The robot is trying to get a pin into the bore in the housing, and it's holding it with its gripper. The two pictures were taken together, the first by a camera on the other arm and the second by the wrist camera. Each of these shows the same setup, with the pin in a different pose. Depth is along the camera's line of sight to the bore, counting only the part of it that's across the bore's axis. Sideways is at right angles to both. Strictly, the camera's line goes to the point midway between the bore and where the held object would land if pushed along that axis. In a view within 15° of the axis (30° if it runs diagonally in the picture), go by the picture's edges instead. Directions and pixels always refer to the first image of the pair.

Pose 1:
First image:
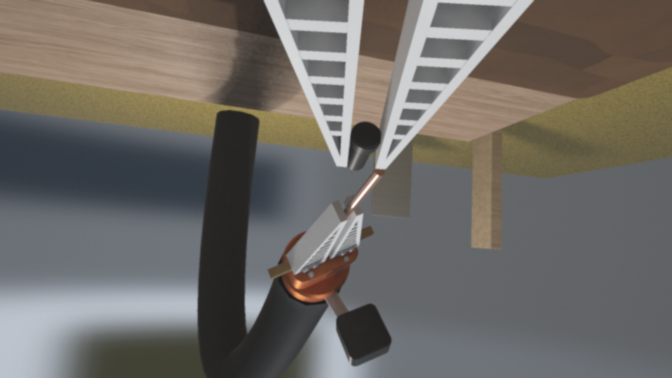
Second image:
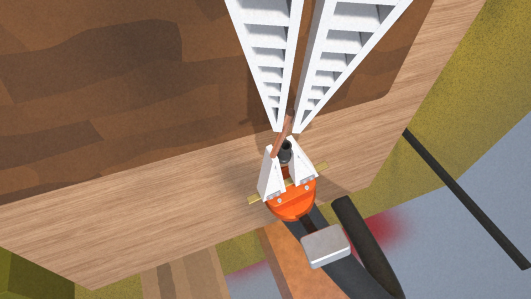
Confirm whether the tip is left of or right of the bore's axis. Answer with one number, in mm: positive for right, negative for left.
+12.0

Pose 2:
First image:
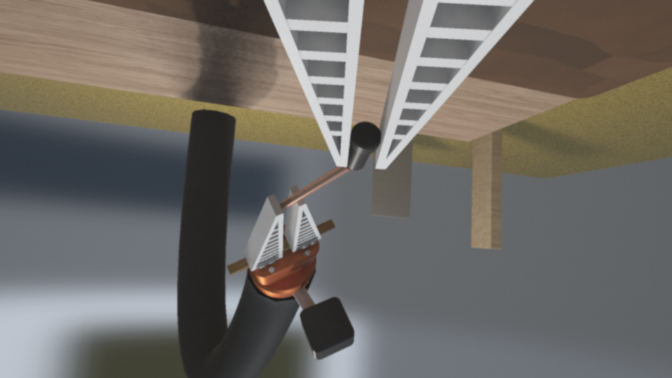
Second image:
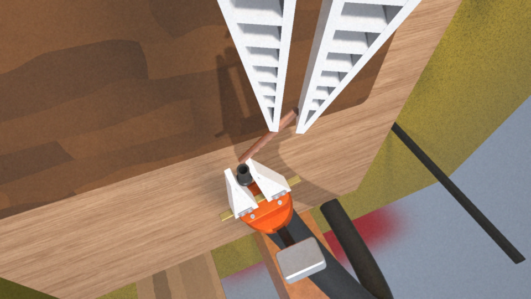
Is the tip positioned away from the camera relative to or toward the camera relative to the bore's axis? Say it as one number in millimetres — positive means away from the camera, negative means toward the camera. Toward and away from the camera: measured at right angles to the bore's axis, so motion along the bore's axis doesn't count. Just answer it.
+2.5
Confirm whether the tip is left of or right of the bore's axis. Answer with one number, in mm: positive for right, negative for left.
-1.7

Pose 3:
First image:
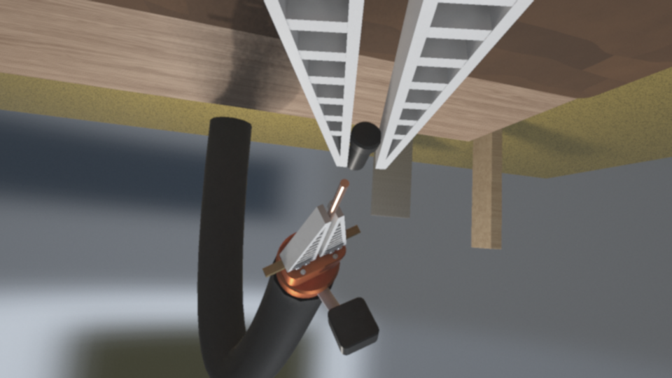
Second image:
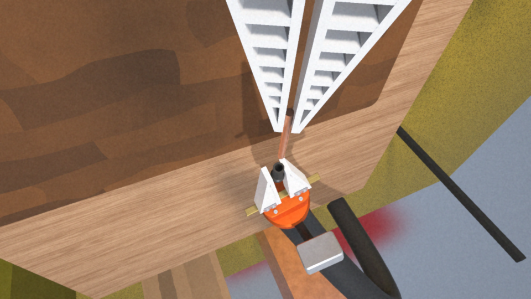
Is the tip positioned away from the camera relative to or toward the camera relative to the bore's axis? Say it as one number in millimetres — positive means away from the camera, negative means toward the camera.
0.0
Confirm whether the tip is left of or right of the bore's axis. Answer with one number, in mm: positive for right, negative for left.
0.0

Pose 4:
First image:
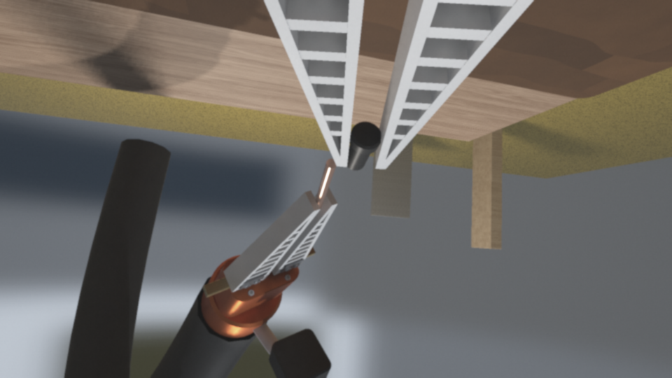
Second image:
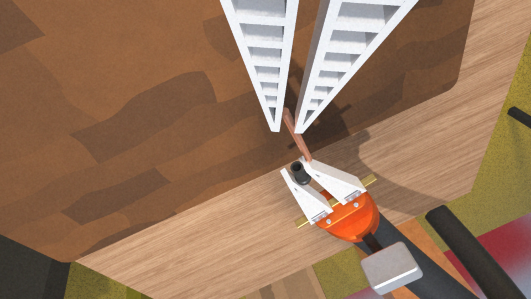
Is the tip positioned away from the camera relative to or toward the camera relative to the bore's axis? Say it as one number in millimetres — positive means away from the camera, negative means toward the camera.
-3.9
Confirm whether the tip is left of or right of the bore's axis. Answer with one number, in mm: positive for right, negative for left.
-9.4
